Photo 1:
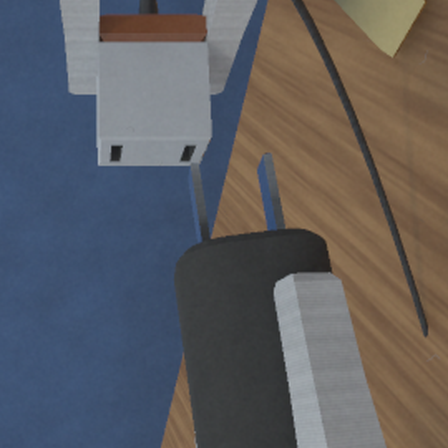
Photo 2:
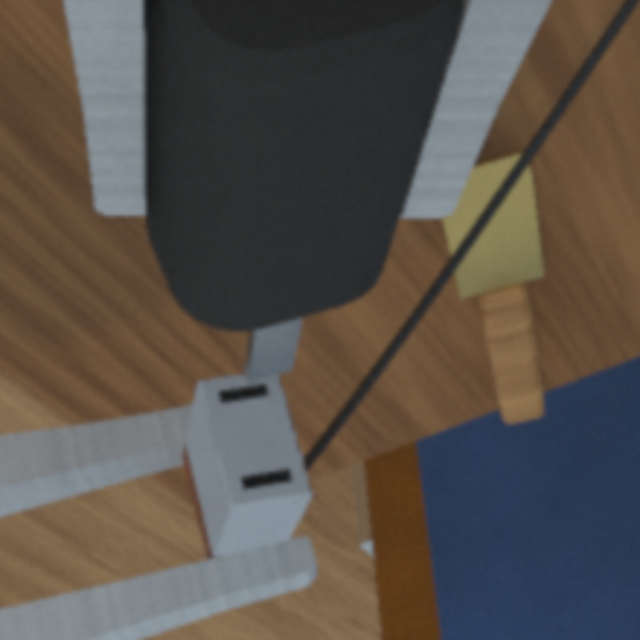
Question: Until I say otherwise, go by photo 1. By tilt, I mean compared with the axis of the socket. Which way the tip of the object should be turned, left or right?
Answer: It should be turned to the right.
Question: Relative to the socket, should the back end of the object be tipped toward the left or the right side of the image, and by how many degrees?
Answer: Toward the left side, 5.8 degrees
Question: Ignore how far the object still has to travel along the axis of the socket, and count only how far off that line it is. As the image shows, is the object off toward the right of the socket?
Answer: Yes
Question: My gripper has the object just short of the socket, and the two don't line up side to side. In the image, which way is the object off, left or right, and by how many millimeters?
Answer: Right, 13.4 mm
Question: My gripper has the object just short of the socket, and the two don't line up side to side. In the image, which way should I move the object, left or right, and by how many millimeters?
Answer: Left, 13.4 mm
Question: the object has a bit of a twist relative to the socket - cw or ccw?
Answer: ccw
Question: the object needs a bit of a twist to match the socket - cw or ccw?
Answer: cw
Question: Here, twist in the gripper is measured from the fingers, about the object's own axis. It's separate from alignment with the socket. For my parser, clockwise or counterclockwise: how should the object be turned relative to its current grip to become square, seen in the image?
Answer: clockwise
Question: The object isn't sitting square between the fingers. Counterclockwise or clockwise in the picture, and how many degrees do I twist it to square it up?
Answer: Clockwise, 19.4°
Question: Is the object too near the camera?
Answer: No
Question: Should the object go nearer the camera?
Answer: Yes
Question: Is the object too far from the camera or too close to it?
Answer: Too far from the camera, by 5.3 mm.
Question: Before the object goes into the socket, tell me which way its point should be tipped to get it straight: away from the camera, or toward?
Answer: Toward
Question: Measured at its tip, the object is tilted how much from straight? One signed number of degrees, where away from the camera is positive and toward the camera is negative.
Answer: +1.8°
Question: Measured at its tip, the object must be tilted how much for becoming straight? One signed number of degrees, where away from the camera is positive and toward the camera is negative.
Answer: -1.8°
